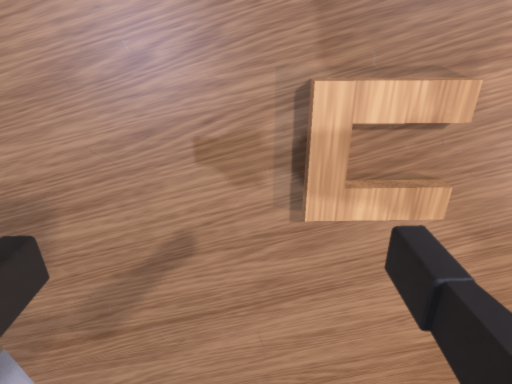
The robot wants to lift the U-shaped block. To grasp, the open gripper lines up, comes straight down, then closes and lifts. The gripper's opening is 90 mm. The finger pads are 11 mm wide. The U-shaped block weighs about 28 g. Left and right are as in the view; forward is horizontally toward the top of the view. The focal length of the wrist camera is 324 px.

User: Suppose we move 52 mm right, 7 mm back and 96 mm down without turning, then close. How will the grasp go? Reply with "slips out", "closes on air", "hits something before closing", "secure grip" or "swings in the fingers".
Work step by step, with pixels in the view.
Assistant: Open fingertips: [247, 158] and [413, 154]
Their height above the table: 7 mm
Way in: clear.
The fingers overlap it by 4 mm from their tips.
Width at the pads: 20 mm
Once gripped, the pads press on it head-on.
Weight: about 28 g
Center of mass: [371, 153], 25 mm horizontally from the middle of where it's gripped
The pads can hold that.
Answer: secure grip

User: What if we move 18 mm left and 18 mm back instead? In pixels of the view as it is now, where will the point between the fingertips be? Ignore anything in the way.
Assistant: [156, 305]

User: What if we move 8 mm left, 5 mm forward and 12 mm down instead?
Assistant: [191, 214]

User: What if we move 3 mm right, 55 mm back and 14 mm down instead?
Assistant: [236, 352]

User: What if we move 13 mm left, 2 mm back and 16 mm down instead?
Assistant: [180, 226]

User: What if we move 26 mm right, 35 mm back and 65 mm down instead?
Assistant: [285, 232]

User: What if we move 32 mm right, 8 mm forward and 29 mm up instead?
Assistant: [383, 311]
